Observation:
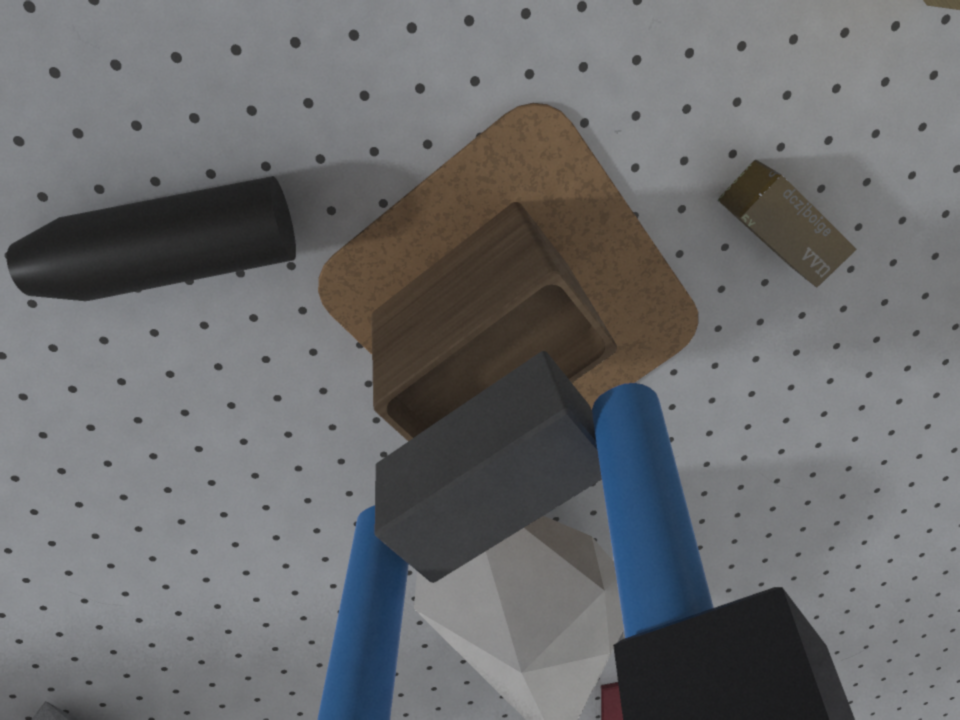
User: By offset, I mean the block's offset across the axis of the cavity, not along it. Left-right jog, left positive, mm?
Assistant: -6.0 mm
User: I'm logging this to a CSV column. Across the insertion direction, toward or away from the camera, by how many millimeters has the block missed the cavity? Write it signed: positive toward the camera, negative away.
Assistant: -2.4
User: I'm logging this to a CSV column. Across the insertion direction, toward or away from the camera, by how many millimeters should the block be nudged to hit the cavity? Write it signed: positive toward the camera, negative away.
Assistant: 2.4
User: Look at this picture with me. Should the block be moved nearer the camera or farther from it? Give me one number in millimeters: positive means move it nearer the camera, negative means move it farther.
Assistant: +2.4 mm
